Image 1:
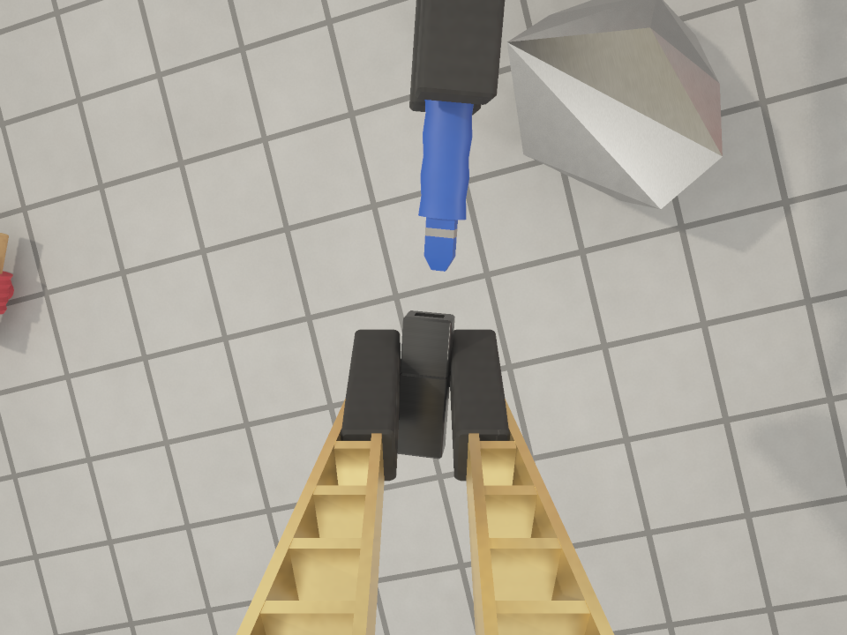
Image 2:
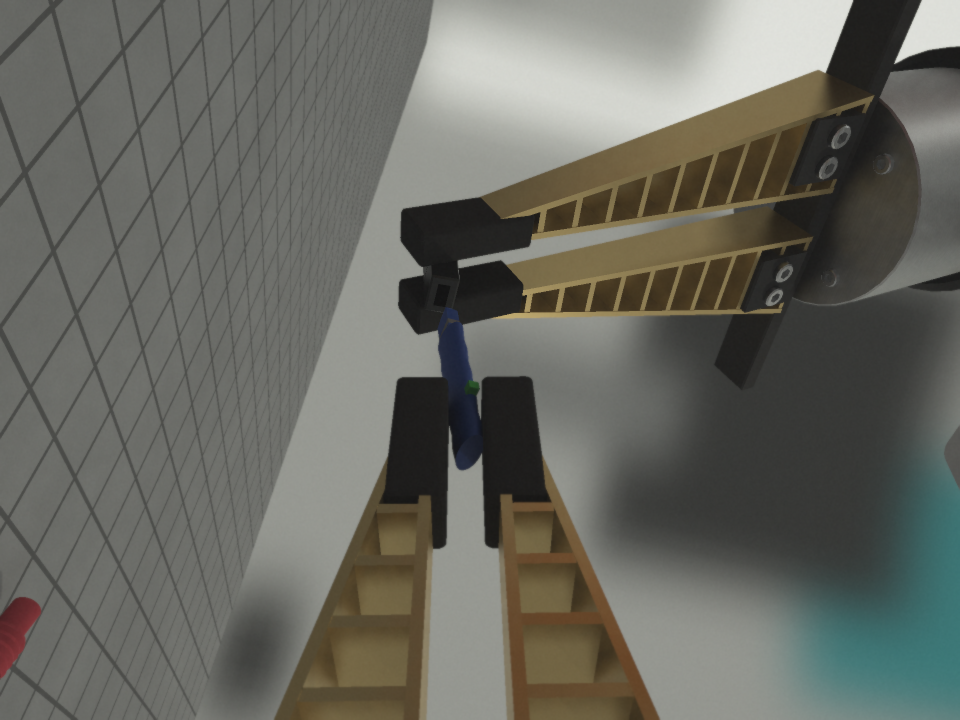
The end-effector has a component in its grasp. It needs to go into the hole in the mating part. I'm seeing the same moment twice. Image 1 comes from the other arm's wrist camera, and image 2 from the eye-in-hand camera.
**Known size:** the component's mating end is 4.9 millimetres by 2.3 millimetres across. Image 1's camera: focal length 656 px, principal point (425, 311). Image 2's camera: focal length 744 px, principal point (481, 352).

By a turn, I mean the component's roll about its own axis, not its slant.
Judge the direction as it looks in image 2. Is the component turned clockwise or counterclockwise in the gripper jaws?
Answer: clockwise
